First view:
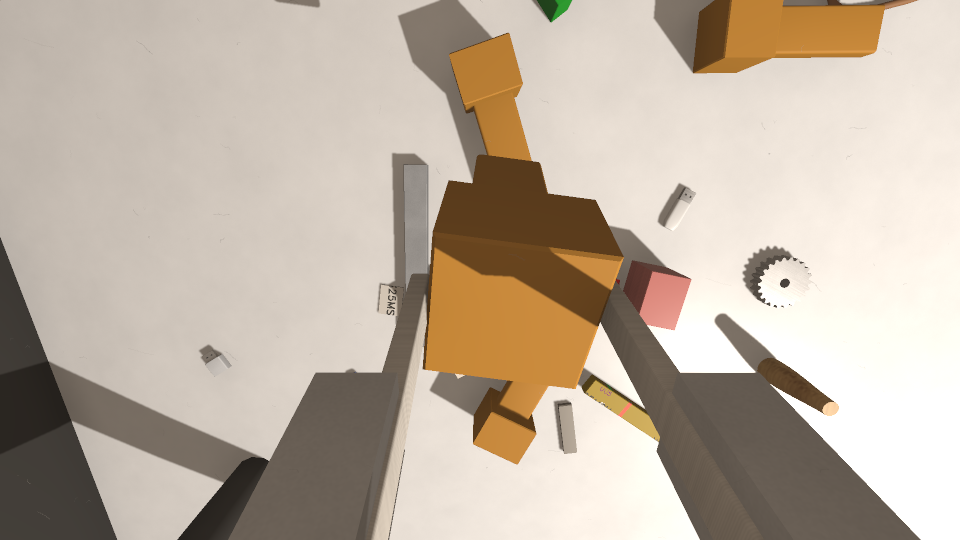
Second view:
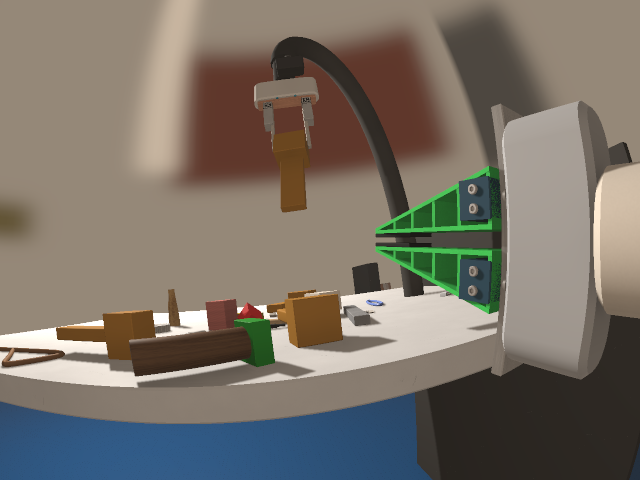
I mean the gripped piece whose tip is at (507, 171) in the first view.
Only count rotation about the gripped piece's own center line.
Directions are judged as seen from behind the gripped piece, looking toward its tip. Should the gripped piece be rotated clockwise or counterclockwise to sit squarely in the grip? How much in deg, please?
7 deg counterclockwise
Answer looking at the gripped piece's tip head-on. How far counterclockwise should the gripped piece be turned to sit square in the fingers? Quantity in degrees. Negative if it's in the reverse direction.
-7
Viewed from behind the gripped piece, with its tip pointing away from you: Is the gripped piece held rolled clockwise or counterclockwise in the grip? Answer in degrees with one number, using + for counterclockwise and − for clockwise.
-7
